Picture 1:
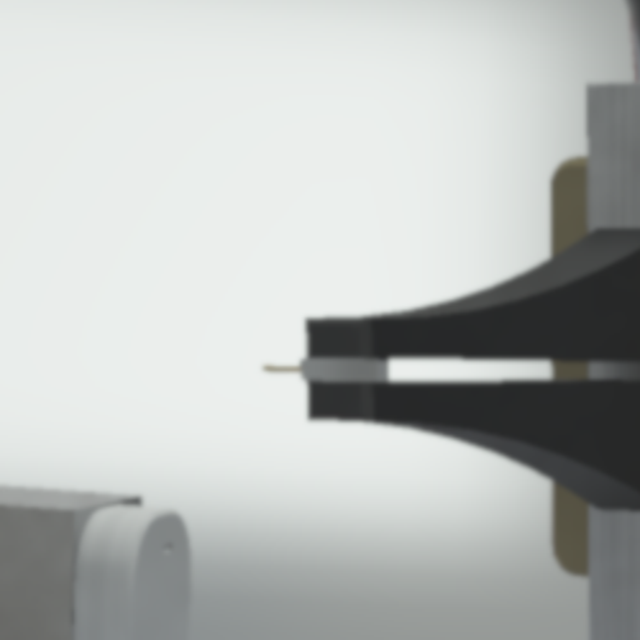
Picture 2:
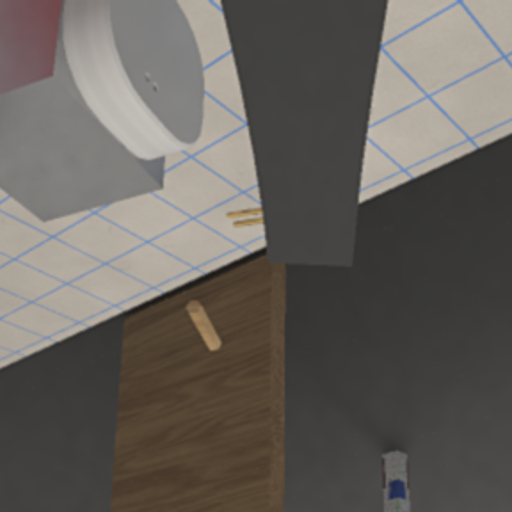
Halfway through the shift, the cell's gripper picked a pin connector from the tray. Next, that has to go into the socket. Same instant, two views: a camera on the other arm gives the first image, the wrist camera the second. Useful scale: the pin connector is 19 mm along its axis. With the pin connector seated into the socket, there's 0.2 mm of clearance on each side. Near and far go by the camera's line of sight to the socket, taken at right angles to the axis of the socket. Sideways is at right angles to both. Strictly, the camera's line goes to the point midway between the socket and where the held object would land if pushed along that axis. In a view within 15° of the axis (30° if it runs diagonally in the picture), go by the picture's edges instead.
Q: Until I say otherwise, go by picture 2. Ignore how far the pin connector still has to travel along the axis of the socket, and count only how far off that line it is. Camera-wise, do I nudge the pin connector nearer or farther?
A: farther
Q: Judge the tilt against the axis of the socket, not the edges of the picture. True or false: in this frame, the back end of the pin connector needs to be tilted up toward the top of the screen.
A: True
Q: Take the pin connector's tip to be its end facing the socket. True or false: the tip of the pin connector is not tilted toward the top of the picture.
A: False
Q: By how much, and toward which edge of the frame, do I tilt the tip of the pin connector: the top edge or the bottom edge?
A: 5° toward the bottom edge
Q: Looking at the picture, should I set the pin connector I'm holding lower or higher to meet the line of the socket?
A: higher
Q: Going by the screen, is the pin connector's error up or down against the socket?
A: The error is down on the screen.
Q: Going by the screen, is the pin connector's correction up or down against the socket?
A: The correction is up on the screen.
